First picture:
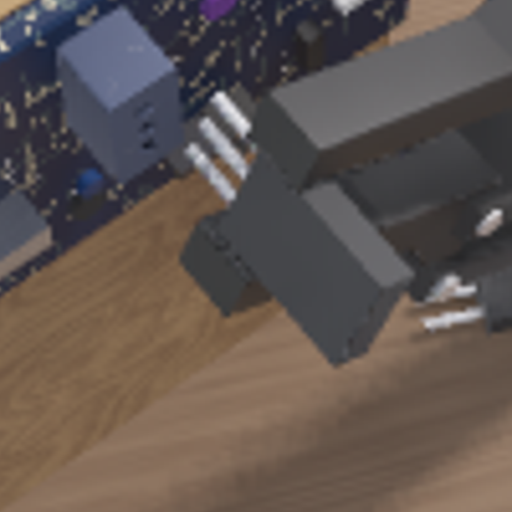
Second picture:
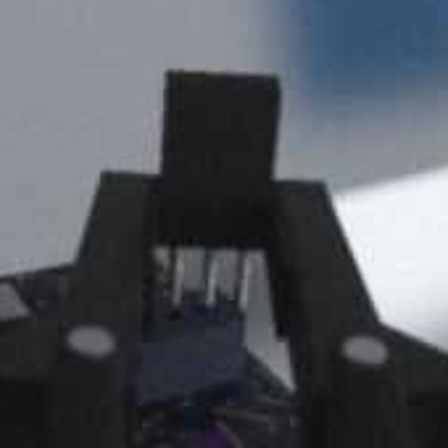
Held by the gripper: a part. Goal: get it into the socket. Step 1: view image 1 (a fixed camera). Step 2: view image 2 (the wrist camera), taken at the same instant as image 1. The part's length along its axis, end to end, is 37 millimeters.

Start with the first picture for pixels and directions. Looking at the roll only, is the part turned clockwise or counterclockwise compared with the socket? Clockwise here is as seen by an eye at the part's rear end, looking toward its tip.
Clockwise
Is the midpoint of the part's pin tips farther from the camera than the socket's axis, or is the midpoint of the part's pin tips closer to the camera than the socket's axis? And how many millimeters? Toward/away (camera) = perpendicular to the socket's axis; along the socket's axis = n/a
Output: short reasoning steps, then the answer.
The first picture: tip at [203, 123], socket at [147, 128]
The second picture: tip at [205, 302], socket at [173, 314]
Let g be the gap along the axis, d the offset away from the first picture's camera, and s the offset to the right in the first picture
s ≈ 6.2 mm
In the first picture it looks 4.5 mm out along the axis: 0.91 g + 0.41 d = 4.5
In the second picture it looks 2.2 mm out along the axis: 0.83 g - 0.39 d - 0.39 s = 2.2
Solving: g = 5.2 mm, d = -0.7 mm
Answer: 0.7 mm closer
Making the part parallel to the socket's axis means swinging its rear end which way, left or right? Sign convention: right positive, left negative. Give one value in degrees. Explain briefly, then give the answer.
Tip at [203, 123]
30 mm back along its center line: [341, 284]
If it were straight, that would be at [341, 284]
The difference has a component of 0.0 px right
At about 7.72 px/mm, that's 0.0 / 7.72 = 0.0 mm
Its rear end leans asin(0.0 / 30) = 0° that way
Answer: 0
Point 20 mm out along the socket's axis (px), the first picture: [236, 233]
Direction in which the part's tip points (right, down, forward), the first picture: [-0.61, -0.68, 0.40]
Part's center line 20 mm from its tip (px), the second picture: [214, 187]
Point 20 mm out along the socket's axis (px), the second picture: [180, 205]
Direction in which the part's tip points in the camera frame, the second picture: [-0.06, 0.97, 0.24]
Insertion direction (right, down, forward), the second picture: [-0.06, 0.97, 0.24]
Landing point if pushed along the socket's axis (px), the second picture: [203, 330]
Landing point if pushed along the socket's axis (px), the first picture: [180, 96]
